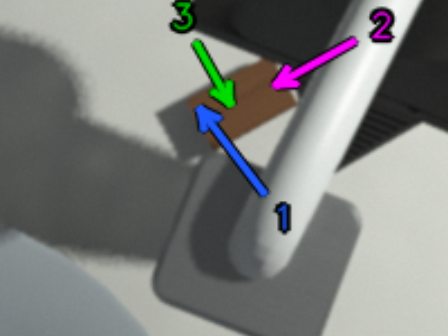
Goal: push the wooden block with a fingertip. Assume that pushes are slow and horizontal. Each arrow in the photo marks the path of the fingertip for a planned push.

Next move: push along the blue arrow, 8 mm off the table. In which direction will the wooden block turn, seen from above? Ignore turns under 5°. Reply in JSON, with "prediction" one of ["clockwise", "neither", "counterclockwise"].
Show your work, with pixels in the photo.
The push goes from (263, 192) to (200, 109).
In the photo, it goes mostly up.
The center of mass is at (242, 103).
The push's line passes left of the center of mass.
Pushing up, left of the center of mass, turns it clockwise.
Answer: {"prediction": "clockwise"}
